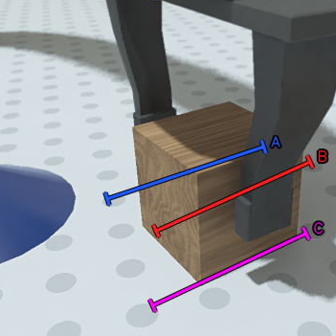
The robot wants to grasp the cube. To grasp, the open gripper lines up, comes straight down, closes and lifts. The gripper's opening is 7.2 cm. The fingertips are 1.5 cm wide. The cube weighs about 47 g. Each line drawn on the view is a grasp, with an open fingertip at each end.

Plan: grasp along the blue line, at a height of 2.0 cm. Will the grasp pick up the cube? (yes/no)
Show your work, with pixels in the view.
Open fingertips: (107, 198) and (263, 146)
Way in: clear.
The fingers overlap it by 2.3 cm from their tips.
Width at the pads: 4.2 cm
Once gripped, the pads press on it head-on.
Weight: about 47 g
Center of mass: (216, 185), 1.8 cm horizontally from the middle of where it's gripped
The pads can hold that.
Answer: yes
